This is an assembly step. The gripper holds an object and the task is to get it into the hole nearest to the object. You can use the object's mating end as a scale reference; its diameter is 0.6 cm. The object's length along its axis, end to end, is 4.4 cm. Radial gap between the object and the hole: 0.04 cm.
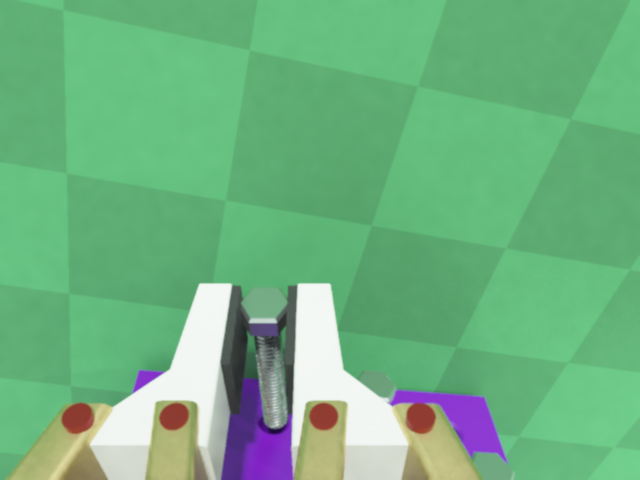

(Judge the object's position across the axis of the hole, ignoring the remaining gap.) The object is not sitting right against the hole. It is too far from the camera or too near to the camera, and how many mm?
Too near to the camera, by 0.7 mm.
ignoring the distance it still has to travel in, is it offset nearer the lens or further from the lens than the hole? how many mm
nearer the lens, 0.7 mm
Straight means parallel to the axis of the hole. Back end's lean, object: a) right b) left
b
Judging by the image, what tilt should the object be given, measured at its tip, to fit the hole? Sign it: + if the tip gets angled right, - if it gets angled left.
-8°
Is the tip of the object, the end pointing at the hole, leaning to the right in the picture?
Yes
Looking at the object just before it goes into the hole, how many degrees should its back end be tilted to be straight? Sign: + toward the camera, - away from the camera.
-9°
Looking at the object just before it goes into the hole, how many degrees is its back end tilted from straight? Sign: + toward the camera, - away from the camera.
+9°
